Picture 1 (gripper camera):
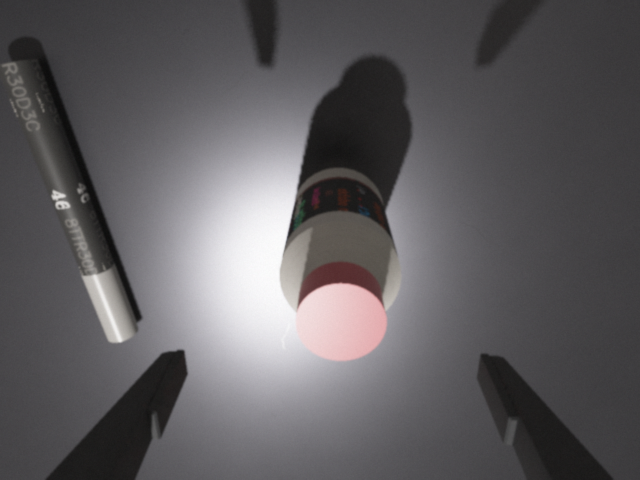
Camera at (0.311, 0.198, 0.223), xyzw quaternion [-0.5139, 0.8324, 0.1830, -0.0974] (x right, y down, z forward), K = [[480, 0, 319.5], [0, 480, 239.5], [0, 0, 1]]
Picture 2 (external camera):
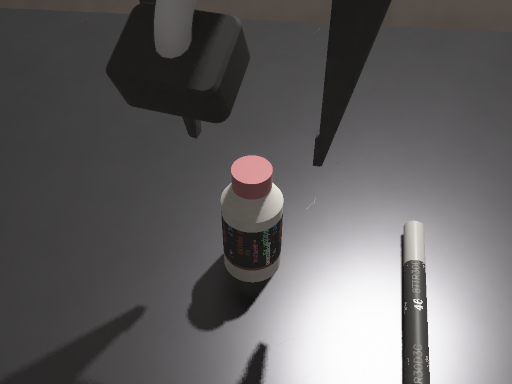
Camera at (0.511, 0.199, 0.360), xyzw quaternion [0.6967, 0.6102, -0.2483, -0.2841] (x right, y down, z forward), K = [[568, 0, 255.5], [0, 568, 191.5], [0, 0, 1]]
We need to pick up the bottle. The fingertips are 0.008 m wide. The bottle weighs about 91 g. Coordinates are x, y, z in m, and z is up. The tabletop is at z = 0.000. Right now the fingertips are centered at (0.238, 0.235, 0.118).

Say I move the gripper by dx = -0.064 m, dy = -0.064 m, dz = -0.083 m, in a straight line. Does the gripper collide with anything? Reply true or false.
true

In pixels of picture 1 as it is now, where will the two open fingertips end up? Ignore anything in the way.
(437, 298) and (615, 300)

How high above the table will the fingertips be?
0.036 m
